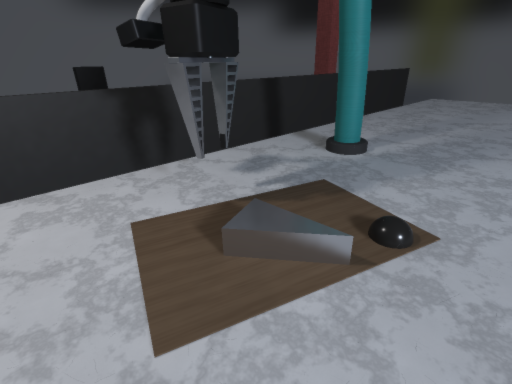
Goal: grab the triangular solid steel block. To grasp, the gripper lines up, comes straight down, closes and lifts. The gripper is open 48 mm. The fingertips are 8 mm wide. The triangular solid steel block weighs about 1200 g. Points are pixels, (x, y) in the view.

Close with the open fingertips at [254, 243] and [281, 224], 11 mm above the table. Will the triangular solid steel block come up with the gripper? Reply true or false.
false
